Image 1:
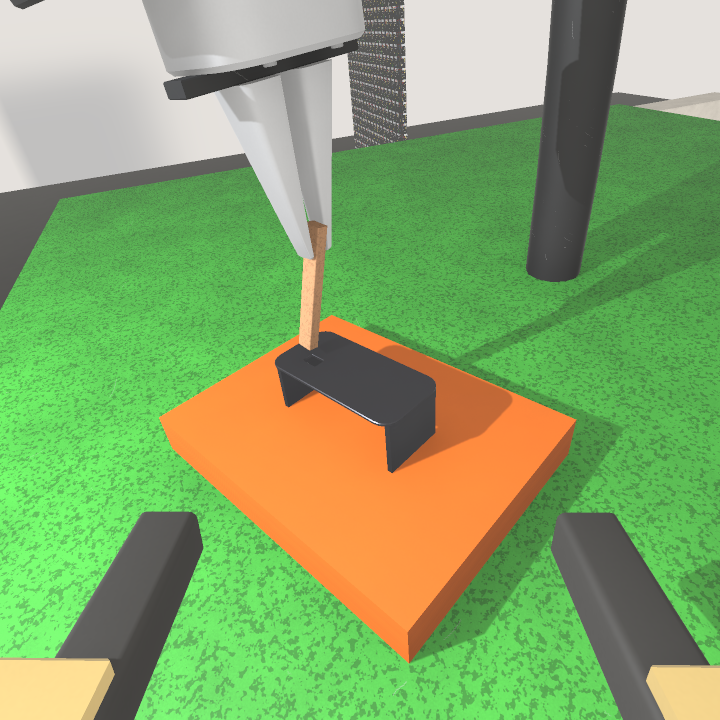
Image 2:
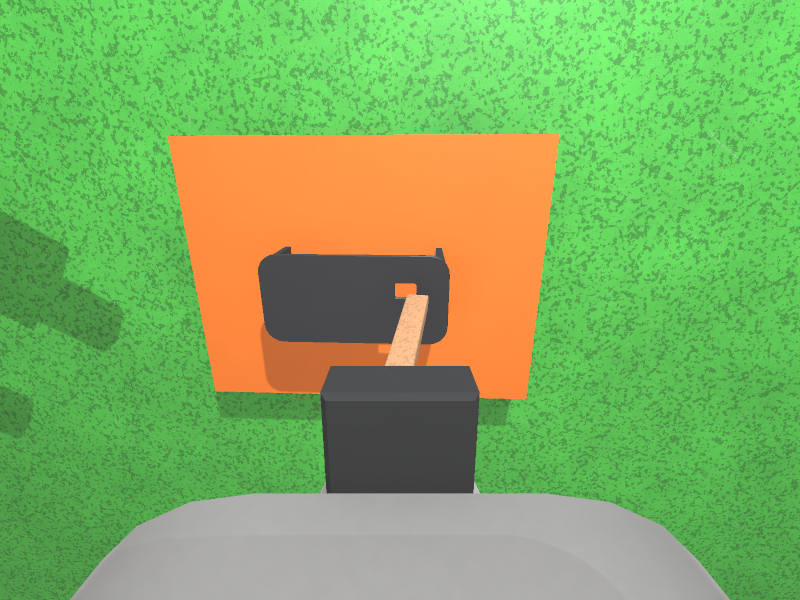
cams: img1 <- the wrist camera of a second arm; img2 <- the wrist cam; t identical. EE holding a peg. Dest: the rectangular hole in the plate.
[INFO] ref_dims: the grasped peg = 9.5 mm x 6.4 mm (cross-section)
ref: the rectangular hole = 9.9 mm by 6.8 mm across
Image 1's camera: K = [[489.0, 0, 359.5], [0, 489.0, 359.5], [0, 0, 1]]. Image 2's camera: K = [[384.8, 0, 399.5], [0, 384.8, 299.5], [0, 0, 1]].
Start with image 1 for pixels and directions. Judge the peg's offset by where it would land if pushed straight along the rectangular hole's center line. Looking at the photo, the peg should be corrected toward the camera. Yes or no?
Yes
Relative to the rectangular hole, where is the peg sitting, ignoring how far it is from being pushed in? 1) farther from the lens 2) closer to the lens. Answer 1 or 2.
1
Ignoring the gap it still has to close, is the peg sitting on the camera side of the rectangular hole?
No
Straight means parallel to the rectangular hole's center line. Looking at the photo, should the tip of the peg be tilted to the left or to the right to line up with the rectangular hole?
To the right.
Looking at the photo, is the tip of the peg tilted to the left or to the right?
To the left.
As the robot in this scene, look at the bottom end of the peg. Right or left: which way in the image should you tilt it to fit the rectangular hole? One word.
right
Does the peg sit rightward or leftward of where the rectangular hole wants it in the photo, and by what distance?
Leftward, 1 mm
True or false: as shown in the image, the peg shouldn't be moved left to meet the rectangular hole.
True
